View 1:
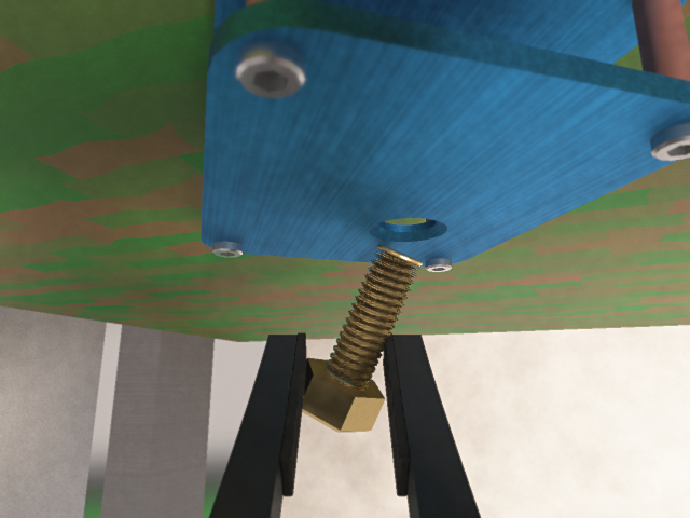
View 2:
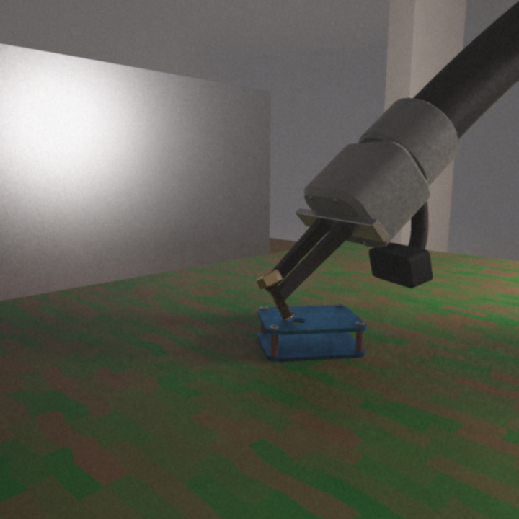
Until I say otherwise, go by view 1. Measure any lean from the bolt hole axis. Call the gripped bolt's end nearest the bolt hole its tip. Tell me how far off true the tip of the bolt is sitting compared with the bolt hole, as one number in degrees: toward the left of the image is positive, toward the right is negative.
-25°
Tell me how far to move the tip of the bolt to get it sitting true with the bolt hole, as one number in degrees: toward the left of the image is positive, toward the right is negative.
25°
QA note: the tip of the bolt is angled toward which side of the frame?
Right
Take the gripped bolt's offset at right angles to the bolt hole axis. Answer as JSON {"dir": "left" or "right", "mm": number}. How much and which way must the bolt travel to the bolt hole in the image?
{"dir": "right", "mm": 1.6}
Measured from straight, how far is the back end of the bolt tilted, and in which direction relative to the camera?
17°, away from the camera
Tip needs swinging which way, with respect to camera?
Away from the camera.
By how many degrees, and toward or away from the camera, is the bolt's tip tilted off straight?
17 degrees, toward the camera.
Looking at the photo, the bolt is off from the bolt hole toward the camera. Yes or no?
No
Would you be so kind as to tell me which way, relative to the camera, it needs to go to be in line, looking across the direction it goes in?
Toward the camera
